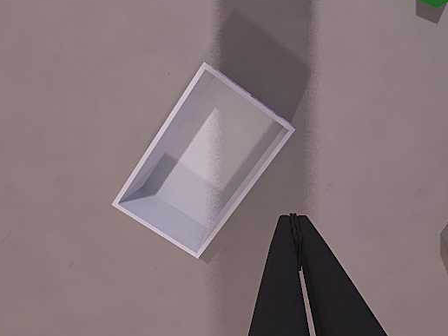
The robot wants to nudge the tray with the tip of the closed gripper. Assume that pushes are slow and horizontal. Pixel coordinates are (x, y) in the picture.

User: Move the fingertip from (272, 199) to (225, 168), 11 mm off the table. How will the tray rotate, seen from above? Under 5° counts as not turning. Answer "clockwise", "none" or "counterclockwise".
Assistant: none
